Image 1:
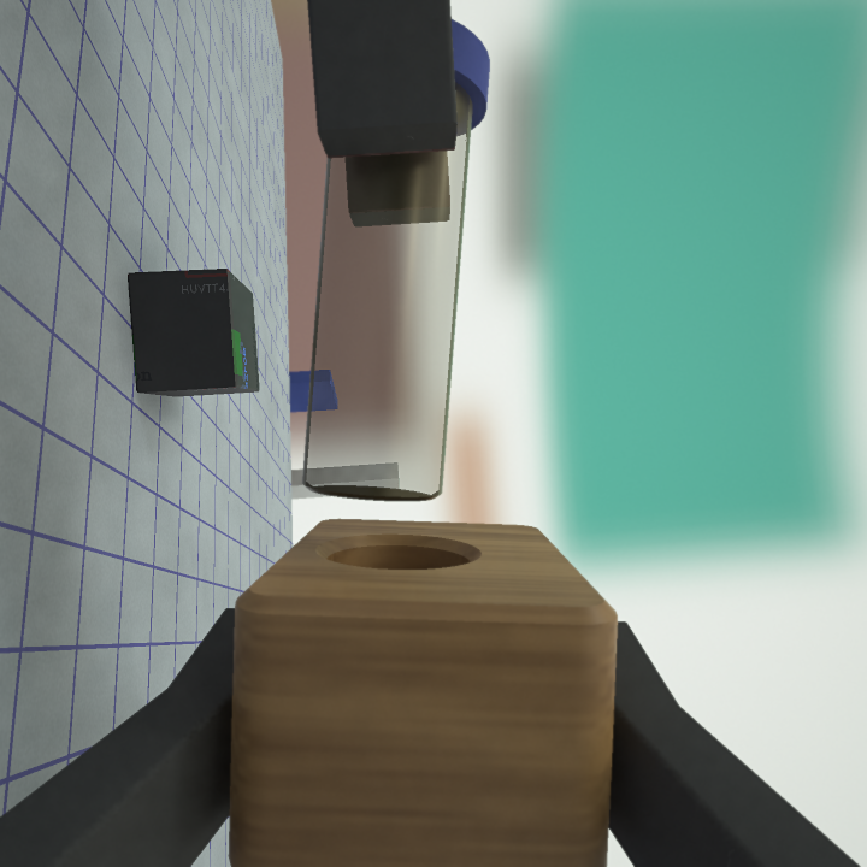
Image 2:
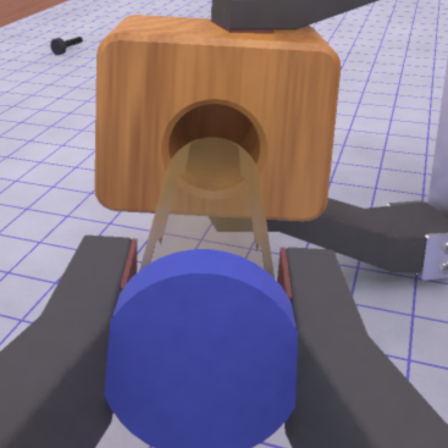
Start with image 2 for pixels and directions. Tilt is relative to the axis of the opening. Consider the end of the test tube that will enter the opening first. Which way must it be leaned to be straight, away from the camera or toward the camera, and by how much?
Toward the camera, 3°
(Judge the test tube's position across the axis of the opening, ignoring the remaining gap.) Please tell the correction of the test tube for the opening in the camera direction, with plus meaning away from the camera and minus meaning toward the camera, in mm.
-5.5 mm
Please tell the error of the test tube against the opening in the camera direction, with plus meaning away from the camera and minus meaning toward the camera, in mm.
+5.5 mm
